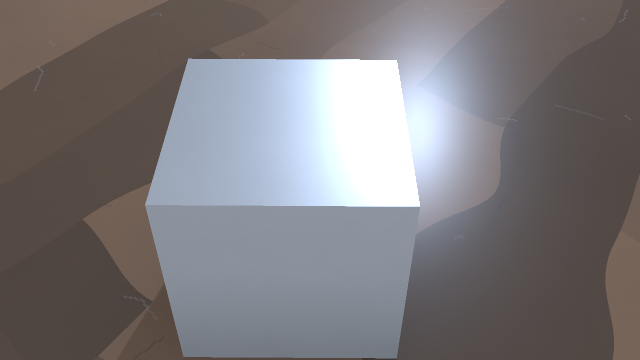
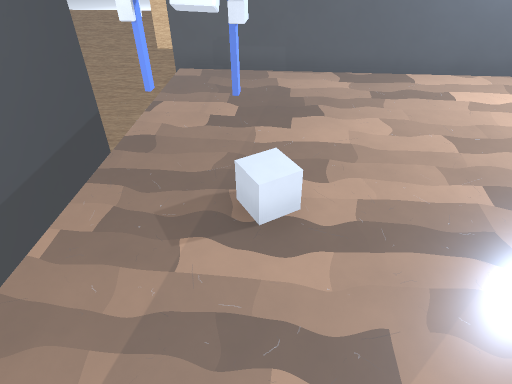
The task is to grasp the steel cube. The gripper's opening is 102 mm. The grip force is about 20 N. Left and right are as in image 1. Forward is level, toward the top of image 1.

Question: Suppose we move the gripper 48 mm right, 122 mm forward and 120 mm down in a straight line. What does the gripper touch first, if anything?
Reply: Nothing
